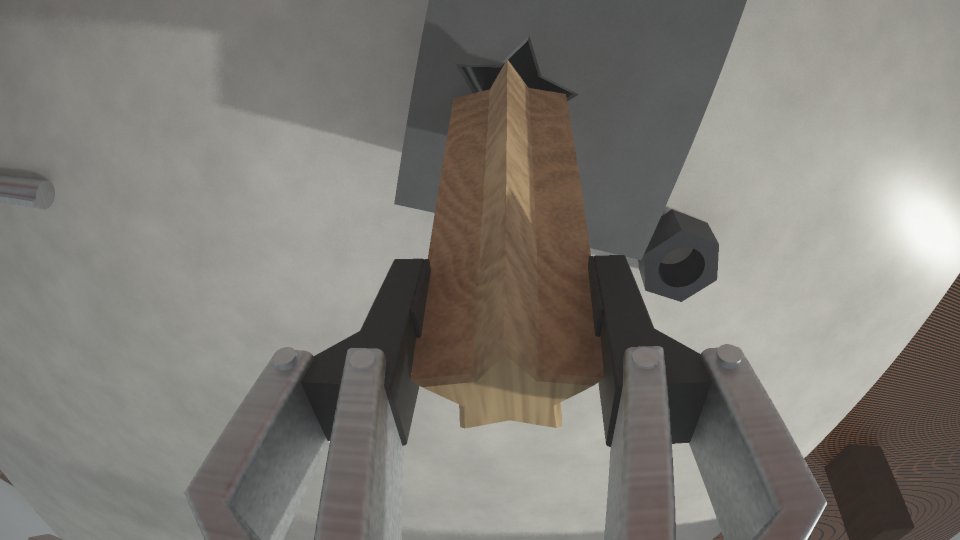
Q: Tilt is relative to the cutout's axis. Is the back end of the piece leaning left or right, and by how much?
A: Right, 2°
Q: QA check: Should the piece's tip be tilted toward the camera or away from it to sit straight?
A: The tip should be tilted 13° away from the camera.
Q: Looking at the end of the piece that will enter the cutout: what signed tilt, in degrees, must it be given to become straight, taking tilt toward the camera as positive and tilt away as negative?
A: -13°
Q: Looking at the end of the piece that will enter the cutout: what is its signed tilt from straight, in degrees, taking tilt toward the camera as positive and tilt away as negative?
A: 13°
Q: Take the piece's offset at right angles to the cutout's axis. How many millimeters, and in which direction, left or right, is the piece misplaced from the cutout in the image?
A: 0.7 mm, left
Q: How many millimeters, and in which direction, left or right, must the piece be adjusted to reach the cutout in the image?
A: 0.7 mm, right
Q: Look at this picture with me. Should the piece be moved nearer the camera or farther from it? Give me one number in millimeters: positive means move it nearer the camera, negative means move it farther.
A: +2.4 mm
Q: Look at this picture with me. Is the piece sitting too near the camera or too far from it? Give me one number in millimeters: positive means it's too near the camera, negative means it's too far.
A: -2.4 mm
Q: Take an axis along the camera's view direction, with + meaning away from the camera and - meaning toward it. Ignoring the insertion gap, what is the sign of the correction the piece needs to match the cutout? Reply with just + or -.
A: -
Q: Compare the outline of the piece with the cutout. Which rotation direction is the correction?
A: Clockwise
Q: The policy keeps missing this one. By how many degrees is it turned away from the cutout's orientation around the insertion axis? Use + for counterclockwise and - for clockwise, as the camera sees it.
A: 16°
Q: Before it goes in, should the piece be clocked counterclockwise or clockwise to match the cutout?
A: clockwise
